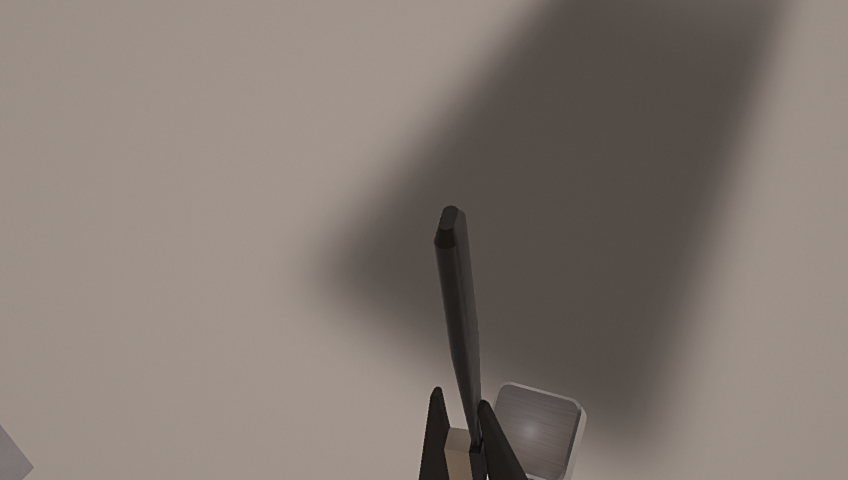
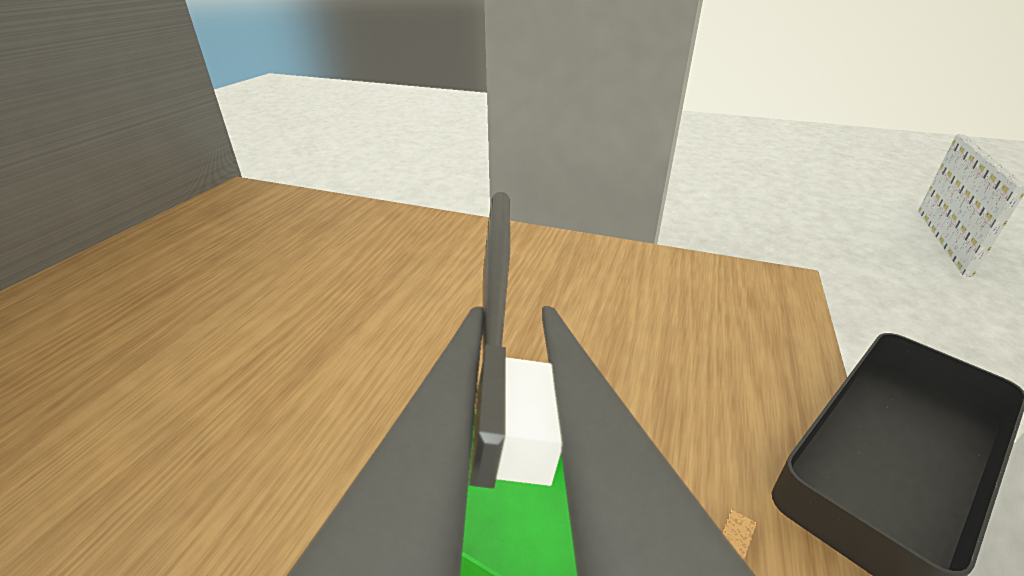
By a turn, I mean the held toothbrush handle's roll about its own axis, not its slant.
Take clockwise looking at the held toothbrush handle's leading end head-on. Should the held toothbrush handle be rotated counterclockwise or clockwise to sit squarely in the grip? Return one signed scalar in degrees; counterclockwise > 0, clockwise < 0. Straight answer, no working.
-10
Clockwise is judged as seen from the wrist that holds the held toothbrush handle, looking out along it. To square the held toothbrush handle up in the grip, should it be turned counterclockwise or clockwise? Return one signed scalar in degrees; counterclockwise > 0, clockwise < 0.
10
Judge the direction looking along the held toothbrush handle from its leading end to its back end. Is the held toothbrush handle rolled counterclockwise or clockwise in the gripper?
Counterclockwise
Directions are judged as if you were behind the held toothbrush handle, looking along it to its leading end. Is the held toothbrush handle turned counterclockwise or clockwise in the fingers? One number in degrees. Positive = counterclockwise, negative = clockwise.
-10
